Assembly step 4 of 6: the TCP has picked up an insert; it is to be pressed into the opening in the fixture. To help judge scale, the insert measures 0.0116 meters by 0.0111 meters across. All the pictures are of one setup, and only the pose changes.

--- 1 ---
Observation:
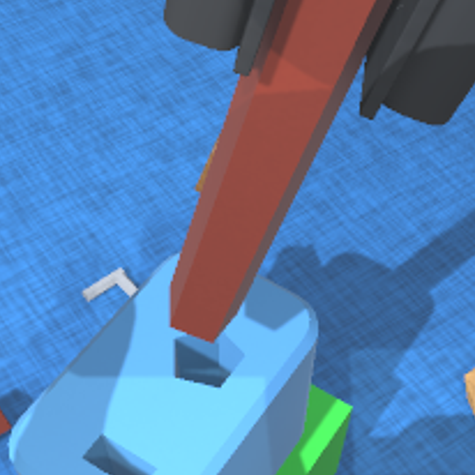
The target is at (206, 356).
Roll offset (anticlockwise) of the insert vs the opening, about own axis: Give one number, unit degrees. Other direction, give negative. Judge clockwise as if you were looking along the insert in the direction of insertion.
1
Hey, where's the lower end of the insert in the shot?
(199, 311)

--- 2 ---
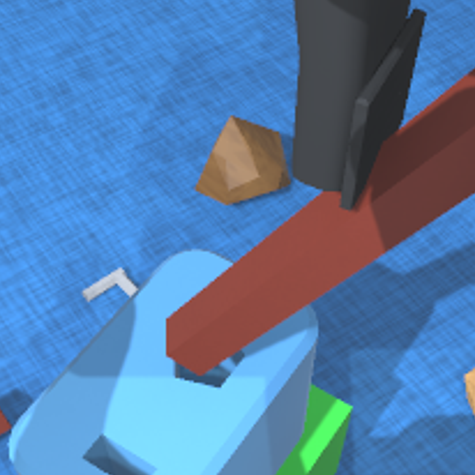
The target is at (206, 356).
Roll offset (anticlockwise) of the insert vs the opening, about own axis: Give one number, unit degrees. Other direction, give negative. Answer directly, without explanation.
1
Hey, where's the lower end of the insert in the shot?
(189, 344)

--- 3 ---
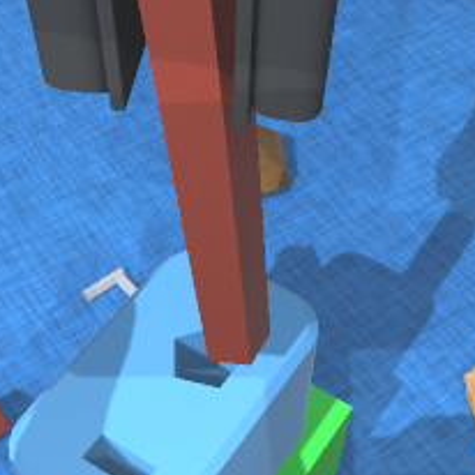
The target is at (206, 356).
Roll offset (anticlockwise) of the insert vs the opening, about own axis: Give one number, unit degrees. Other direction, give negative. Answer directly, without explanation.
6
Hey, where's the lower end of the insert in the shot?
(235, 339)

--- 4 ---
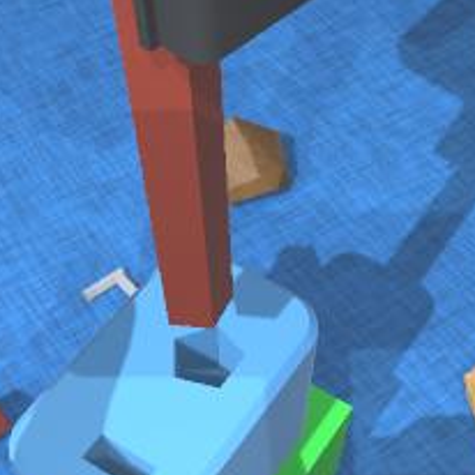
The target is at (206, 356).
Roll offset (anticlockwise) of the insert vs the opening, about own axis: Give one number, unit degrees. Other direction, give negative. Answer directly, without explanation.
8
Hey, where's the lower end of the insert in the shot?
(196, 303)

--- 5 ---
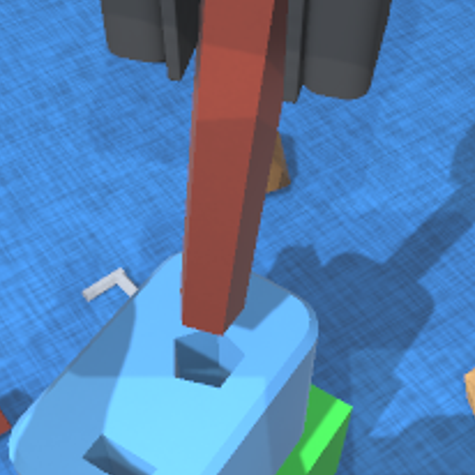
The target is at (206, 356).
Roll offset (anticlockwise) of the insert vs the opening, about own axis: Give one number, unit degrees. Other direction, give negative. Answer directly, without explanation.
2
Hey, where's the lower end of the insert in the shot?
(209, 309)

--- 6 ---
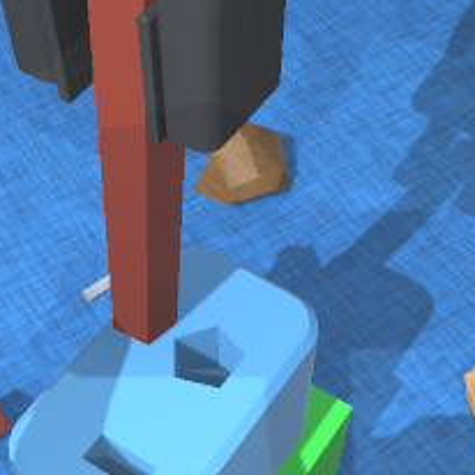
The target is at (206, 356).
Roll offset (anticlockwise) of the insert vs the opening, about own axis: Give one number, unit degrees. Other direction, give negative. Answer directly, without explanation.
-11
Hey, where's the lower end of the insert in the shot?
(144, 318)
